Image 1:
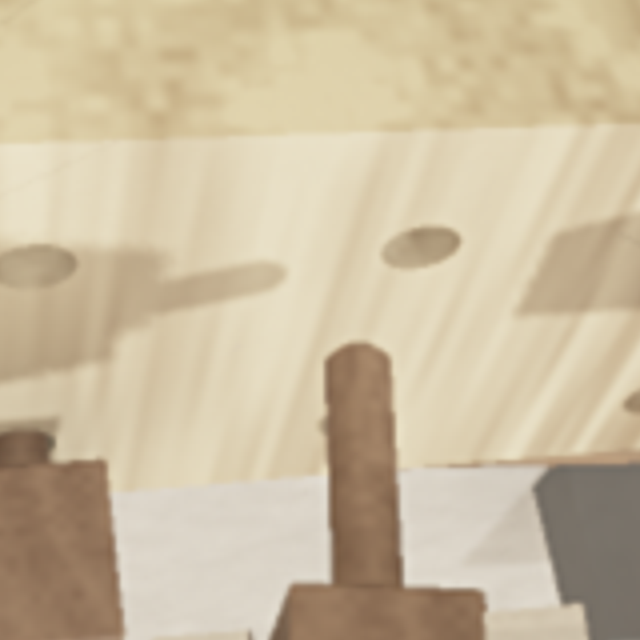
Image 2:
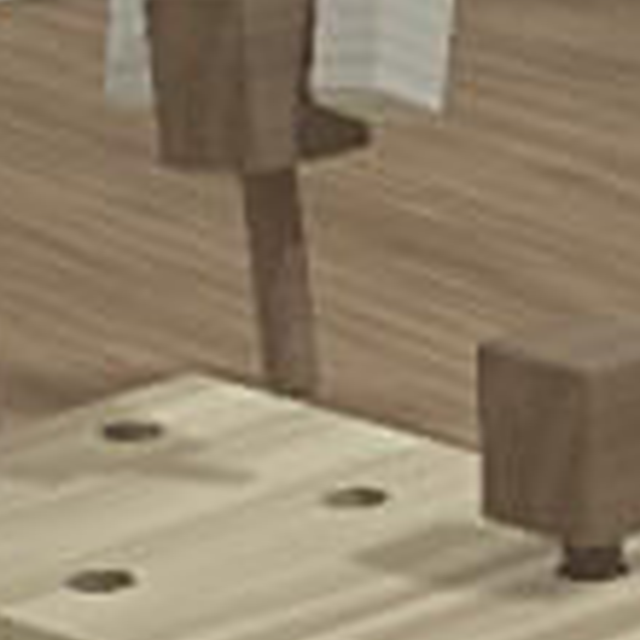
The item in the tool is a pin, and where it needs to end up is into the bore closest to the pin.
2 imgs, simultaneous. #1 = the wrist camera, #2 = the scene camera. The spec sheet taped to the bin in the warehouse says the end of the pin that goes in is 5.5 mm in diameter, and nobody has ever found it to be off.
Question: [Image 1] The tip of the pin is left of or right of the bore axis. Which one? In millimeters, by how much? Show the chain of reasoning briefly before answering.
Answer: Tip at (357, 353), bore at (421, 248)
Gap along the axis ≈ 9.1 mm
Pushed straight in, it lands at (338, 257)
Its miss has a component of 82.4 px left
Scale that way ≈ 12.05 px/mm
Offset = 82.4 / 12.05 = 6.8 mm
Answer: Left, 6.8 mm
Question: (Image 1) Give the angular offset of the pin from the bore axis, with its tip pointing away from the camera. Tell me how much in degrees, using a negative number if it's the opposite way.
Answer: 4
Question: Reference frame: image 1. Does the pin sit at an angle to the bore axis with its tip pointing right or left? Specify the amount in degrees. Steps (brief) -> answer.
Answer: Tip at (357, 353)
20 mm back along its center line: (367, 587)
If it were straight, that would be at (403, 588)
The difference has a component of 33.7 px left
At about 13.46 px/mm, that's 33.7 / 13.46 = 2.5 mm
Its rear end leans asin(2.5 / 20) = 7° that way, so its tip points right
Answer: Right, 7°
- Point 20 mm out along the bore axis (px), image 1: (469, 465)
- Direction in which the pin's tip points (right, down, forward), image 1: [-0.05, -0.82, 0.57]
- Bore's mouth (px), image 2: (353, 498)
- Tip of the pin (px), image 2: (294, 394)
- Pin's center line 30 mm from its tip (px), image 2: (258, 82)
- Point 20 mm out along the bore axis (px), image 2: (346, 295)
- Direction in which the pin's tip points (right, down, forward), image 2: [0.11, 0.98, 0.18]
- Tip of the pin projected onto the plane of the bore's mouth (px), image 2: (297, 485)
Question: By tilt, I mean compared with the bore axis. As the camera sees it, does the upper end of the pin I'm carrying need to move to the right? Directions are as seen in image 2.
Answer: Yes
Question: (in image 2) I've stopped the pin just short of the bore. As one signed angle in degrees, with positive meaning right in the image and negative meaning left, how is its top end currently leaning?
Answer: -4°
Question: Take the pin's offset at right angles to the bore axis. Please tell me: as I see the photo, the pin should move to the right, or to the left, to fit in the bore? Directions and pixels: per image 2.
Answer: To the right
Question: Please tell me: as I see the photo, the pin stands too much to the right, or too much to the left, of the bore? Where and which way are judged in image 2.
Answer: Too much to the left
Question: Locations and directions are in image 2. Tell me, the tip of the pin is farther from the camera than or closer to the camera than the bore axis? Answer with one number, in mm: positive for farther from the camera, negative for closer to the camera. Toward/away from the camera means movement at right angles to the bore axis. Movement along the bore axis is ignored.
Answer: 4.5
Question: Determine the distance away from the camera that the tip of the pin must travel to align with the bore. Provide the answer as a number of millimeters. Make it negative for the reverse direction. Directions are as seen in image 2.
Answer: -4.5
